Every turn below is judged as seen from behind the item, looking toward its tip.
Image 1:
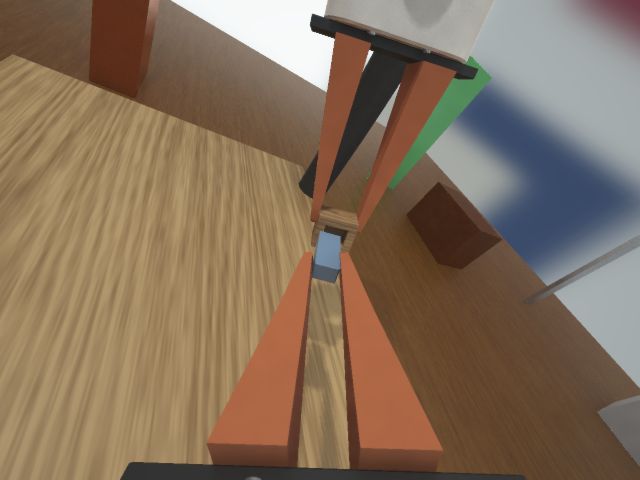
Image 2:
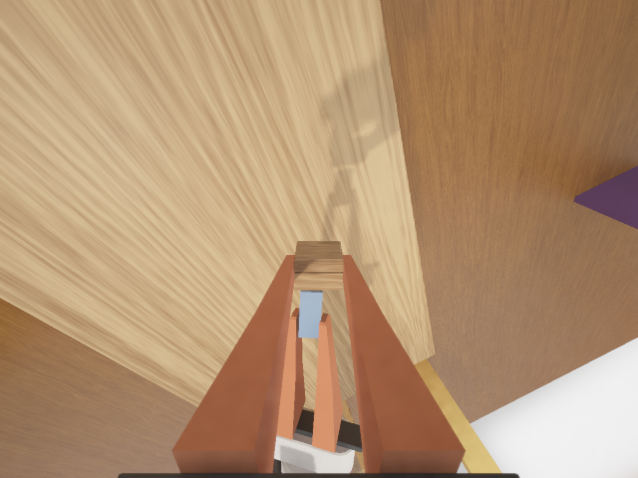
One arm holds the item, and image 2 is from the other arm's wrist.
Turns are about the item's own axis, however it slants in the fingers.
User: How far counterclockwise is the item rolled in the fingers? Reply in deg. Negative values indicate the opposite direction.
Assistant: -15
